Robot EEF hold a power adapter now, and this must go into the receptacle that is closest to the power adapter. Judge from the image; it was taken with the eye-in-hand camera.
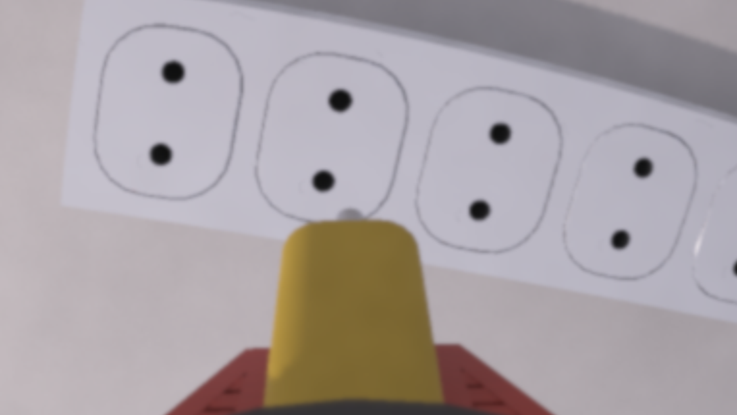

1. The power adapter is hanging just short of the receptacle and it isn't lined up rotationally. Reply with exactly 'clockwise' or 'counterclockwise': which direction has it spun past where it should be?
counterclockwise
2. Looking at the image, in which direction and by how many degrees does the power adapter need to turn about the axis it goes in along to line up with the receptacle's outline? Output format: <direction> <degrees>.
clockwise 13
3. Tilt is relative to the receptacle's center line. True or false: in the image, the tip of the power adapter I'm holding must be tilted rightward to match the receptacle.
False
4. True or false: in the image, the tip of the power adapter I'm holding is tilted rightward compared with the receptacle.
True
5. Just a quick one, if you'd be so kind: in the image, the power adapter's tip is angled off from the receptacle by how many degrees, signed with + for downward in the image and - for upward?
-8°
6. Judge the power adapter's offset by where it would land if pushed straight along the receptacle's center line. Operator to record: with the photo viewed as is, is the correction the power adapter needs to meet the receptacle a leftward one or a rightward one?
Rightward
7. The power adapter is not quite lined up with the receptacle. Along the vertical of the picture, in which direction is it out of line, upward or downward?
Downward
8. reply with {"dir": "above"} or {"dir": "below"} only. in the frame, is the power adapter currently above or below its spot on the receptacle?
{"dir": "below"}
